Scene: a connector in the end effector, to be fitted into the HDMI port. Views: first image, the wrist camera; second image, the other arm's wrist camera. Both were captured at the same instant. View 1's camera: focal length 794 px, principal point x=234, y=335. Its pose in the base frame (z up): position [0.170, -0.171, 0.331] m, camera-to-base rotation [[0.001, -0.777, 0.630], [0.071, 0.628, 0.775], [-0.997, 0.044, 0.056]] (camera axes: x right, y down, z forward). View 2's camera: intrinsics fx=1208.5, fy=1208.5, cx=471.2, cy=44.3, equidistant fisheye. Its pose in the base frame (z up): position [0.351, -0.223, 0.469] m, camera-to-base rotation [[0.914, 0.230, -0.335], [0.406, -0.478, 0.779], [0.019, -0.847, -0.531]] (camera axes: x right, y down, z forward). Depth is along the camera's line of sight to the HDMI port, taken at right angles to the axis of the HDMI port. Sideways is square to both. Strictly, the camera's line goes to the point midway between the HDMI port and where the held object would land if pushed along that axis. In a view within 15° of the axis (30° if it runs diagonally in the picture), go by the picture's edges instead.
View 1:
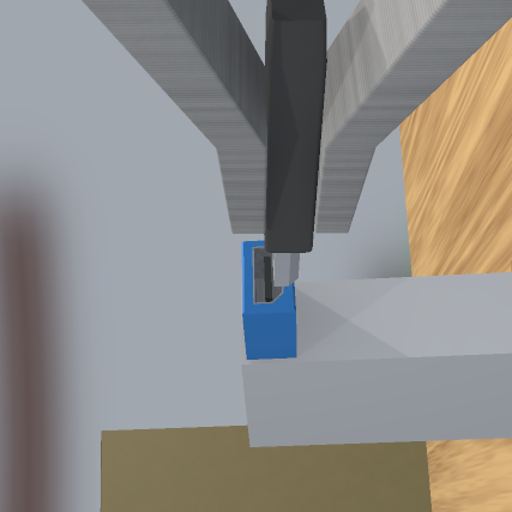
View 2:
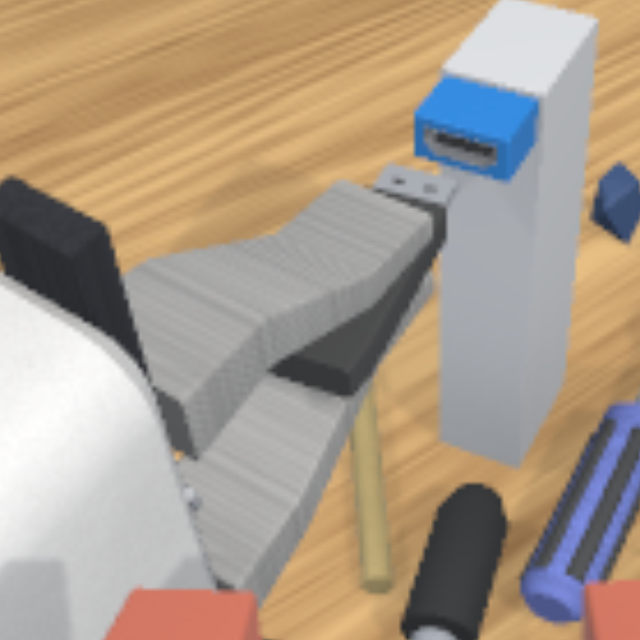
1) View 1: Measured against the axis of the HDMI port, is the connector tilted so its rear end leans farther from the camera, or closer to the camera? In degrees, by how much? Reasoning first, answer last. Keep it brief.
If it were straight, the connector would be seen about 44° from end-on
It's seen about 48° from end-on
Its rear end leans 48 - 44 = 4° farther from the camera, so its leading end points closer to the camera
Final answer: farther, 4 degrees

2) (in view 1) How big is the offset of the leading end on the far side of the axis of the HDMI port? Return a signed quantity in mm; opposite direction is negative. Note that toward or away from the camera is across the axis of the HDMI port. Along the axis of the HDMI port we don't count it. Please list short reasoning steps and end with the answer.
View 1: leading end at x=284, y=261, HDMI port at x=267, y=273
View 2: leading end at x=423, y=179, HDMI port at x=460, y=149
Let g be the gap along the axis, d the offset away from view 1's camera, and s the offset to the right in view 1
s ≈ 3.4 mm
In view 1 it looks 2.2 mm out along the axis: 0.69 g + 0.73 d - 0.01 s = 2.2
In view 2 it looks 8.7 mm out along the axis: 0.68 g - 0.34 d + 0.64 s = 8.7
Solving: g = 7.6 mm, d = -4.1 mm
Final answer: -4.1

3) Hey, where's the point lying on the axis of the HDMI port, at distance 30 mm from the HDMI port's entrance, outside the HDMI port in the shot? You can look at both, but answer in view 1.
x=261, y=150

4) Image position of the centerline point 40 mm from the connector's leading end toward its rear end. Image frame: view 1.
x=293, y=60

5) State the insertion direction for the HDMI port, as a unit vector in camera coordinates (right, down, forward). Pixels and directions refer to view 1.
[0.07, 0.63, 0.77]

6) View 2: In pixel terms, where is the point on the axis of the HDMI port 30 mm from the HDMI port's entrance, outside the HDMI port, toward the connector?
x=387, y=244

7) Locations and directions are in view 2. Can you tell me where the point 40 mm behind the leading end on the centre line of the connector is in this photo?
x=332, y=330

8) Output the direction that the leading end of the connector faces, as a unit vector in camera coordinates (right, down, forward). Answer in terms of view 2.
[0.34, -0.54, 0.77]

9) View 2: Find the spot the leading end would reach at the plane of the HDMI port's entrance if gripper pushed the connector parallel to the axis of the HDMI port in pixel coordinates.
x=440, y=157

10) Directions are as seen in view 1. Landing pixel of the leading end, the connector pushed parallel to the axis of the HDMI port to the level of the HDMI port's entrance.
x=285, y=288

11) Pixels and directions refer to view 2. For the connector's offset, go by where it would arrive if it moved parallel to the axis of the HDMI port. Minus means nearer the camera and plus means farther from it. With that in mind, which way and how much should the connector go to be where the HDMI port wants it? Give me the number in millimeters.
-4.9 mm
